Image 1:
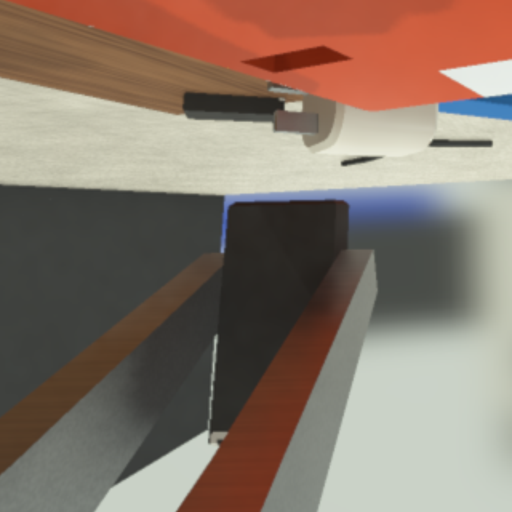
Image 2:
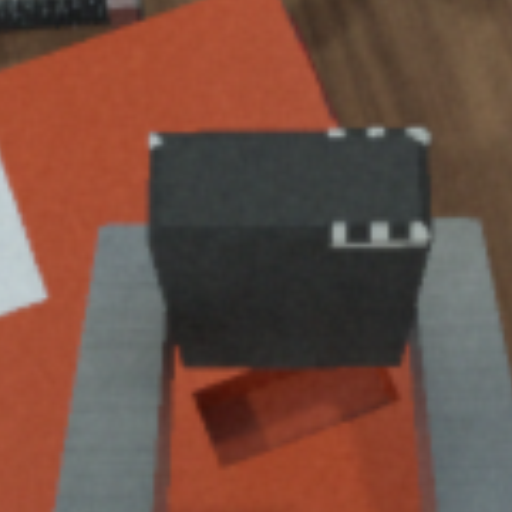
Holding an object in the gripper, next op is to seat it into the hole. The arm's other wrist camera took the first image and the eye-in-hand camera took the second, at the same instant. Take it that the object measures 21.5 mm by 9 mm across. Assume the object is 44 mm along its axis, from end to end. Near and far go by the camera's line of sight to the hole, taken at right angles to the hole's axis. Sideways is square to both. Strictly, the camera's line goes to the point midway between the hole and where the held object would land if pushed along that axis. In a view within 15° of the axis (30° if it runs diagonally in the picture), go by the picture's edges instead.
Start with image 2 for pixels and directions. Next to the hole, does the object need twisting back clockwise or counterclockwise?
counterclockwise
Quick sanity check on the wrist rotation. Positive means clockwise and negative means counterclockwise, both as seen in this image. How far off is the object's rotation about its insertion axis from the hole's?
20°
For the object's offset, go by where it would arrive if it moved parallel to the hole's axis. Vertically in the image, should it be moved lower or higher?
Lower
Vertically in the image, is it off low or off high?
High
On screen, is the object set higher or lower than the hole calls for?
higher
